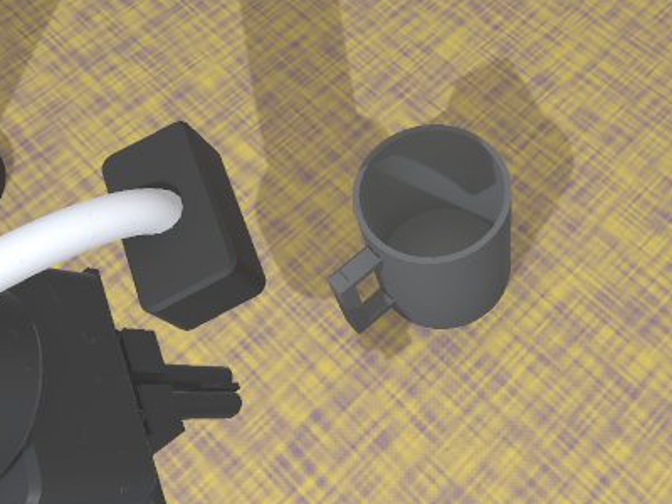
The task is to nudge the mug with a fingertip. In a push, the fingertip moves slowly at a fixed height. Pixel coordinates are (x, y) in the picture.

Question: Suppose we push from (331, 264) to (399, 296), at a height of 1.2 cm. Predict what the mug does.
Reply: It slides, and turns counterclockwise by about 20° (seen from above).
